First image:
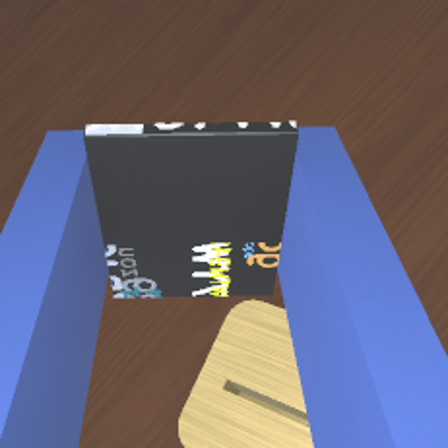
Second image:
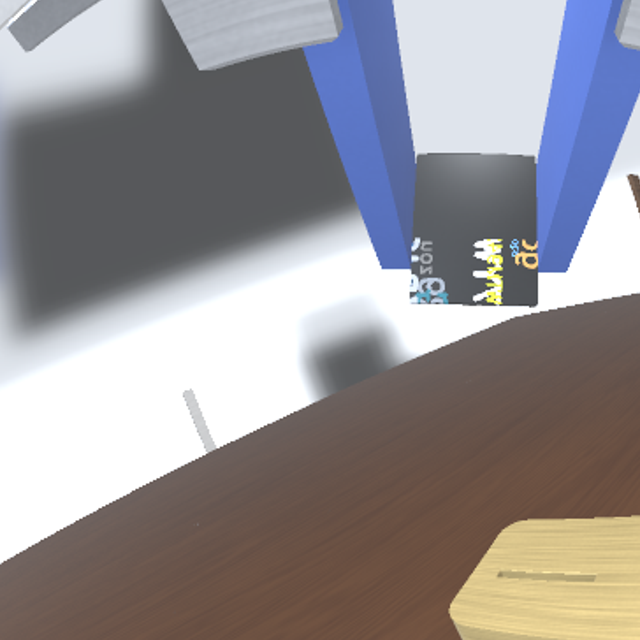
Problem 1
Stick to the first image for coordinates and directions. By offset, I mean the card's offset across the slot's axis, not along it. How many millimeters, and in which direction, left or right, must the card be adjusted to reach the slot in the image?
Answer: 2.4 mm, left
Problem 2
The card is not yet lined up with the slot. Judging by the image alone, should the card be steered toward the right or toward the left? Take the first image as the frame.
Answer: Toward the left
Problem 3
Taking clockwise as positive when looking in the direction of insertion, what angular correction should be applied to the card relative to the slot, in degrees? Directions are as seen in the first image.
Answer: 30°
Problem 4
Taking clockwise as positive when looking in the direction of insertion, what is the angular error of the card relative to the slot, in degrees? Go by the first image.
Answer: -30°
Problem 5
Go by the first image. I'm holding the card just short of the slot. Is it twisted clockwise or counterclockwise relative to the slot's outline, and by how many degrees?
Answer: Counterclockwise, 30 degrees.
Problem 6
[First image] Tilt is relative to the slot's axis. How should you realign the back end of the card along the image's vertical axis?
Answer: Tilt it down
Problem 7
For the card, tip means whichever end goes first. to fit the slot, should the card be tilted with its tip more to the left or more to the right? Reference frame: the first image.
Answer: right
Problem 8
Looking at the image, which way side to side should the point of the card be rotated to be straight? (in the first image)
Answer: Right
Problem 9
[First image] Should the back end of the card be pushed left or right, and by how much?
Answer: Left, 18°
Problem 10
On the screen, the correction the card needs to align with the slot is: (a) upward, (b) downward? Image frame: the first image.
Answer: (b) downward
